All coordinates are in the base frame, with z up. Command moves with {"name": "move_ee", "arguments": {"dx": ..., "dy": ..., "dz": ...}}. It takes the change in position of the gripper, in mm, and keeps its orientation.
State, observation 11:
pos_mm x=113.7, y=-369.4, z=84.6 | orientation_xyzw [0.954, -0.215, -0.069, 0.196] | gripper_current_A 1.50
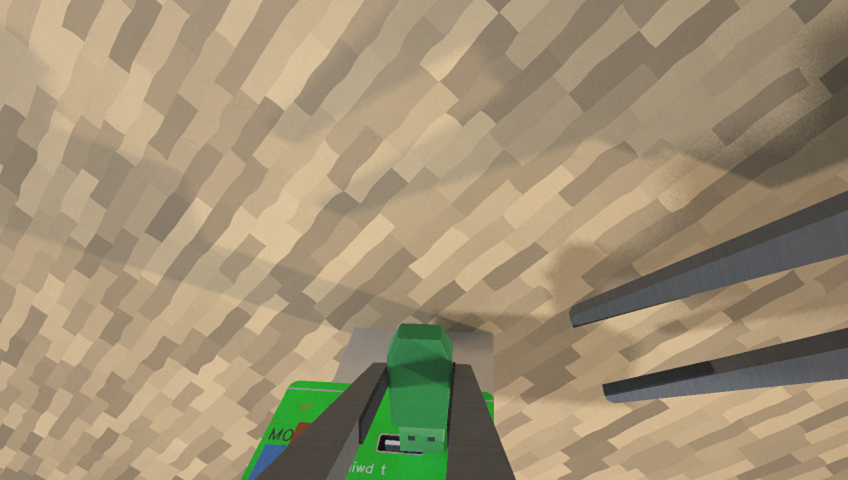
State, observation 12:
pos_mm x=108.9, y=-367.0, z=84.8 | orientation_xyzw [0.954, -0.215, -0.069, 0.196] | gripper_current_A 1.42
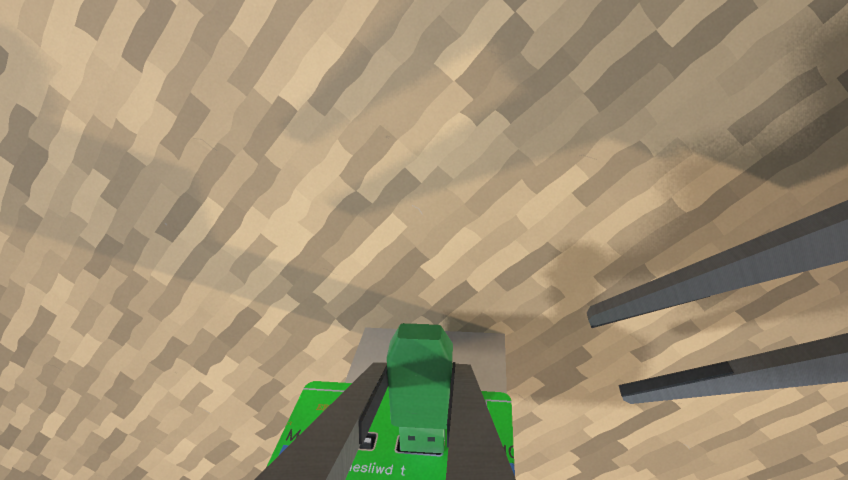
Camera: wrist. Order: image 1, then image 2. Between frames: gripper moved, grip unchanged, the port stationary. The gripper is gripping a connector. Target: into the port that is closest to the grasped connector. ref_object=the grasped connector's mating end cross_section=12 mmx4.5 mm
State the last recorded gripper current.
1.42 A

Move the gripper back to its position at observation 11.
{"name": "move_ee", "arguments": {"dx": 4.8, "dy": -2.4, "dz": -0.2}}

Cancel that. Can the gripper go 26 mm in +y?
{"name": "move_ee", "arguments": {"dx": 0.0, "dy": 26.0, "dz": 0.0}}
